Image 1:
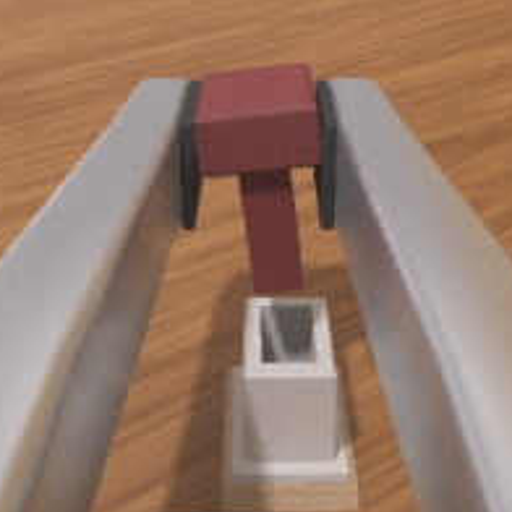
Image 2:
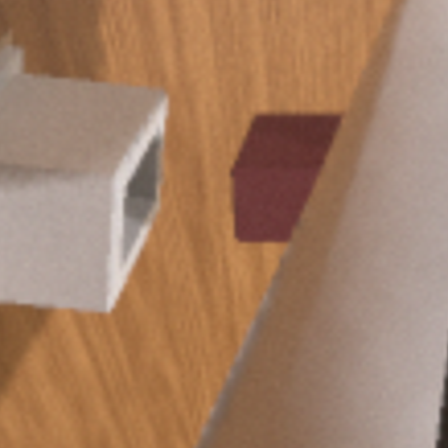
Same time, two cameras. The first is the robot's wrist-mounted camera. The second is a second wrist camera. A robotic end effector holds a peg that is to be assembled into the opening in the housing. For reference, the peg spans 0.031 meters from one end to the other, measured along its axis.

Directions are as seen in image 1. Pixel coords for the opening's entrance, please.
[287, 332]
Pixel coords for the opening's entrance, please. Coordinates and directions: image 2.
[141, 194]
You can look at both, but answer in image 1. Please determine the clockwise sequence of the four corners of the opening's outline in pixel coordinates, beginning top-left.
[260, 305], [311, 305], [318, 363], [261, 363]
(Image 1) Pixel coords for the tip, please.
[278, 268]
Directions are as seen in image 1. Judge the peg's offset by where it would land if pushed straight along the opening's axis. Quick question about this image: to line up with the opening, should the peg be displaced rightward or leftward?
It should be displaced rightward.
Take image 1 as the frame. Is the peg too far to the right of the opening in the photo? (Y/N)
N
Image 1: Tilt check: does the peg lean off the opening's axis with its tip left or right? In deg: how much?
right, 7°
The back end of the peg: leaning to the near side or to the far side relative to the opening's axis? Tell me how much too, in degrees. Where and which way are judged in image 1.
near side, 1°
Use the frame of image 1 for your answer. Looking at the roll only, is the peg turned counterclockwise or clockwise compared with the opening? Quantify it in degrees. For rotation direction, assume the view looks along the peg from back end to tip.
clockwise, 1°
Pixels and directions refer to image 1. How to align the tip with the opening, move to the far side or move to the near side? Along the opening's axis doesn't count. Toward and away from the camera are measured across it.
near side
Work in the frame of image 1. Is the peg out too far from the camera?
Yes
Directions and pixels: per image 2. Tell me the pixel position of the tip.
[244, 174]
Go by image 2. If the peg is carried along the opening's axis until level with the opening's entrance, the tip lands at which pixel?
[150, 164]
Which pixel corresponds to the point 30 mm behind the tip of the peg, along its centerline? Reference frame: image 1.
[255, 94]
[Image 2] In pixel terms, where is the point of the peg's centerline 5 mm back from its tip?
[295, 174]
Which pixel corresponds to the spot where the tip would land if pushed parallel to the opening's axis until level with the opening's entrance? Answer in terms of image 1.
[277, 318]
